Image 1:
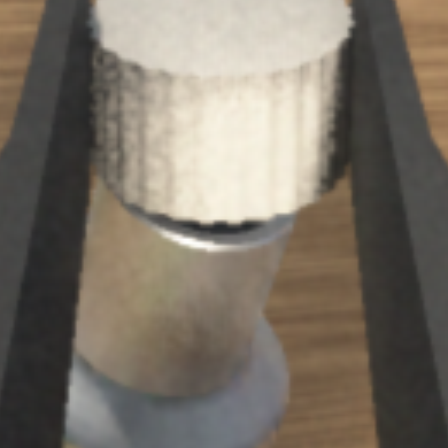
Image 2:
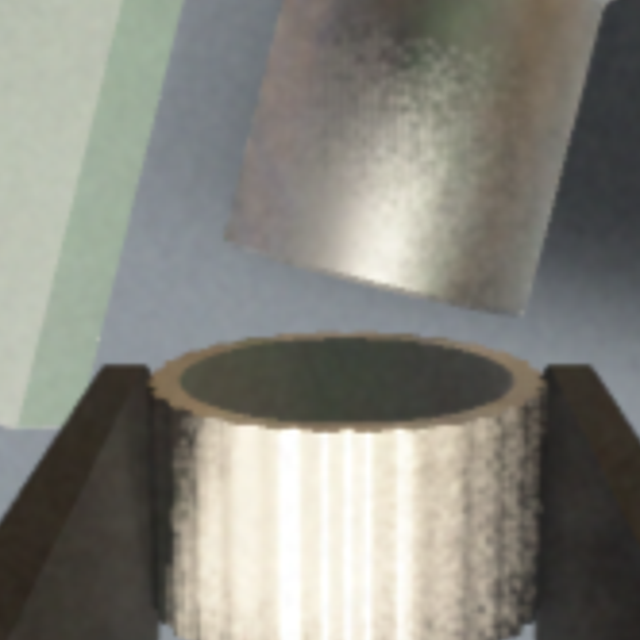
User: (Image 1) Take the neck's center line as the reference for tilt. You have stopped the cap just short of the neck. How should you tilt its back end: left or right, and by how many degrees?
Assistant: Right, 16°
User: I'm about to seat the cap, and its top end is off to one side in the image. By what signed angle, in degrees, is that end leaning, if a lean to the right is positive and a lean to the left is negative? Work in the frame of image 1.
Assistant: -16°
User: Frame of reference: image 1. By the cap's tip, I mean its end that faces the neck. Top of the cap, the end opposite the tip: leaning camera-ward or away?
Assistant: Away
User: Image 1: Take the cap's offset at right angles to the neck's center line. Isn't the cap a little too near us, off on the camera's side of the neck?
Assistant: Yes
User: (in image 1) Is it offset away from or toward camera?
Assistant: Toward
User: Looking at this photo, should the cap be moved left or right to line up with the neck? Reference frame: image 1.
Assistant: It should be moved left.
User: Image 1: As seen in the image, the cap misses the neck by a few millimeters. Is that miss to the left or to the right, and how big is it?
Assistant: To the right, 1 mm
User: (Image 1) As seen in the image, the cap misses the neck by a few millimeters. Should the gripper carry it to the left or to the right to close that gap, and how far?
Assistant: To the left, 1 mm
